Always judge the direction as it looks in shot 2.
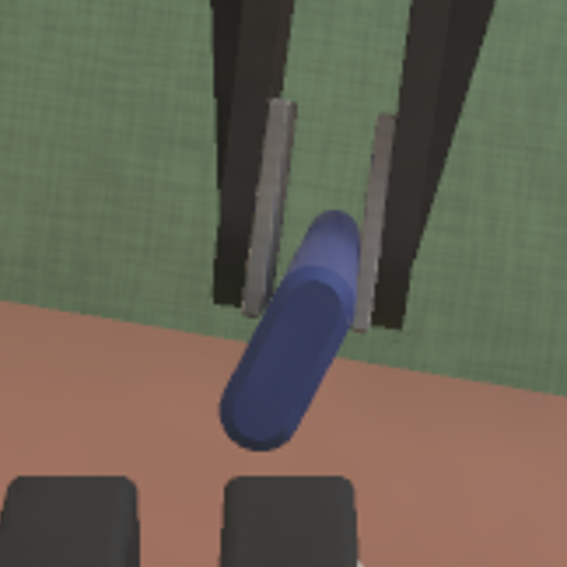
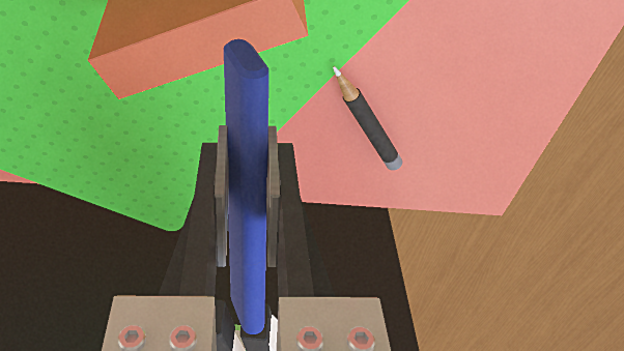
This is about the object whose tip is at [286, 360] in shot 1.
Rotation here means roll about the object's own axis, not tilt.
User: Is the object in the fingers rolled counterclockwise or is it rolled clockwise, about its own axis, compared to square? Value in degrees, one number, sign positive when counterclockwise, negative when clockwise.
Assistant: 20

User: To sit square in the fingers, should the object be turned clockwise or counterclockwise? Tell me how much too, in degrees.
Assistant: 20° clockwise
